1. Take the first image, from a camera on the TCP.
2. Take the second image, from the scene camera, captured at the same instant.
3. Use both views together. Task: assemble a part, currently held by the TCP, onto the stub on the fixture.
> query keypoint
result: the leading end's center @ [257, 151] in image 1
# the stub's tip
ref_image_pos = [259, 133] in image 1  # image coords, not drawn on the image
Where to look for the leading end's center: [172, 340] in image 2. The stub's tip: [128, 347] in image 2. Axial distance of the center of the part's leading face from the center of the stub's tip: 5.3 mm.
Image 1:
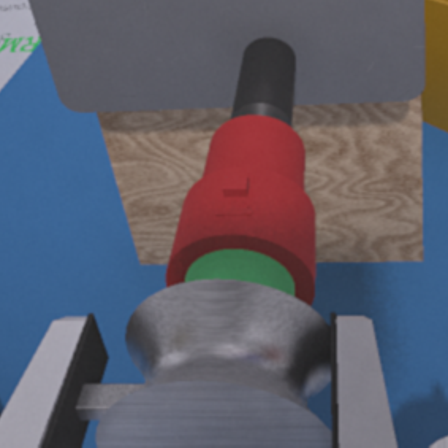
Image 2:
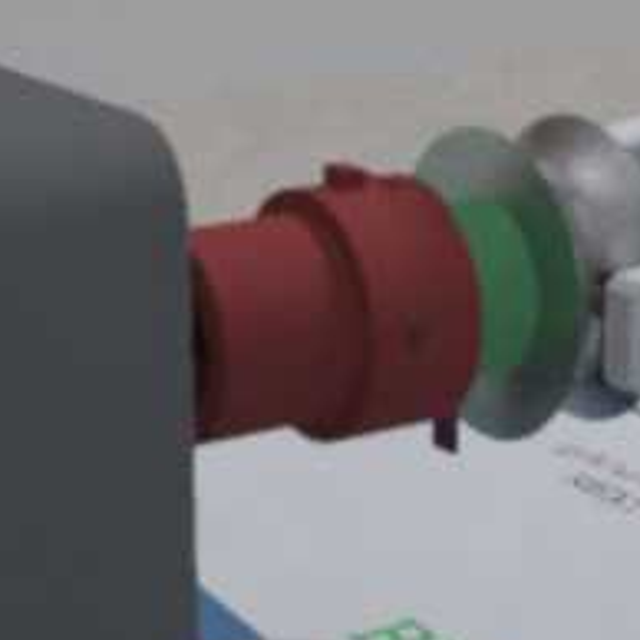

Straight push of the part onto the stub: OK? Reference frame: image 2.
Yes. It's lined up and straight, so push it straight on.
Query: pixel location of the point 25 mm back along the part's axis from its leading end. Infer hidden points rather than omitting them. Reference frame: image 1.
[244, 254]
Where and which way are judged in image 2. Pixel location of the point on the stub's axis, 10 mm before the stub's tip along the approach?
[210, 333]
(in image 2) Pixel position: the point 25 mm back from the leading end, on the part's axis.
[366, 305]
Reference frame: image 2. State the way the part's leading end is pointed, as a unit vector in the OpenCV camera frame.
[-0.83, 0.14, -0.54]
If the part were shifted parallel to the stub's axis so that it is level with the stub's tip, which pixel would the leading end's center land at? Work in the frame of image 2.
[128, 347]
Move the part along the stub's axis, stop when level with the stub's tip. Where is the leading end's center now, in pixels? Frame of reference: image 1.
[259, 133]
